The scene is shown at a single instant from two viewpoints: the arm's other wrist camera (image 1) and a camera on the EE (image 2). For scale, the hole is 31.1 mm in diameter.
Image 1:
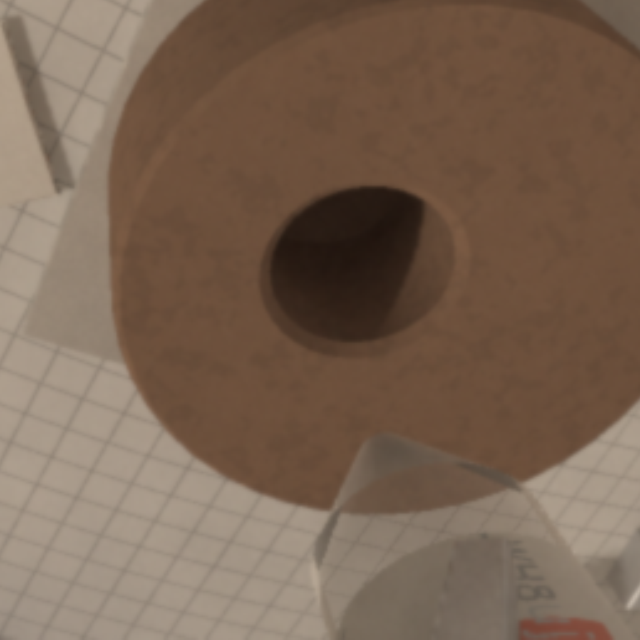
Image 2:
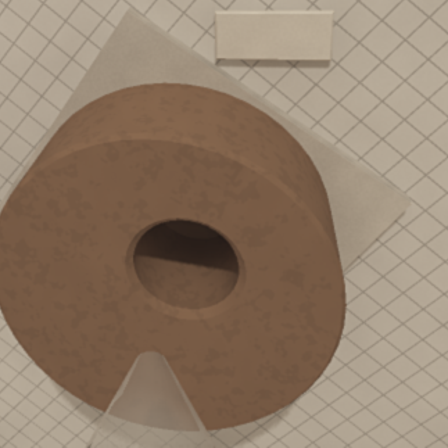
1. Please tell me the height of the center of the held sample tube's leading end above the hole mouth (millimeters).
40 mm

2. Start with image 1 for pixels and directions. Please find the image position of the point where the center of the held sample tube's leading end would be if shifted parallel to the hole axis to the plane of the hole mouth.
[326, 296]

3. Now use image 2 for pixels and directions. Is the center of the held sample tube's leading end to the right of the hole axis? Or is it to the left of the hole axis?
left

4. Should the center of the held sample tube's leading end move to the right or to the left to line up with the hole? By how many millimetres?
right, 4 mm

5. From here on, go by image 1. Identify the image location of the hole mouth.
[366, 273]

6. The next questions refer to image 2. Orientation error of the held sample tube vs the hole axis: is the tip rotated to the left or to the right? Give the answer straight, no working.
left

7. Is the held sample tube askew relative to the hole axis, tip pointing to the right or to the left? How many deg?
left, 10.1°

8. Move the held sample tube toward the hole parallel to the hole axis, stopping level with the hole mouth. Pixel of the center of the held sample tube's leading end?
[175, 248]

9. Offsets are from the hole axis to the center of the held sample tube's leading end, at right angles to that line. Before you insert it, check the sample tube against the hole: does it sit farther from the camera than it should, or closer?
Closer

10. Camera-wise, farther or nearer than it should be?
Nearer

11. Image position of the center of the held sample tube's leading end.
[150, 363]

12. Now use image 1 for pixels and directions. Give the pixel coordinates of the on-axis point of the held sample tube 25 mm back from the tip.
[432, 558]

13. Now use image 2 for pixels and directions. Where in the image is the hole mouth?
[184, 270]

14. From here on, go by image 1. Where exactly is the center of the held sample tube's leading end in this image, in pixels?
[384, 454]

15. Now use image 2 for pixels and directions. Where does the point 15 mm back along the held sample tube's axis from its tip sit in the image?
[150, 427]

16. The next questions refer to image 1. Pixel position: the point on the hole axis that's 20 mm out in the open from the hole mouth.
[396, 343]
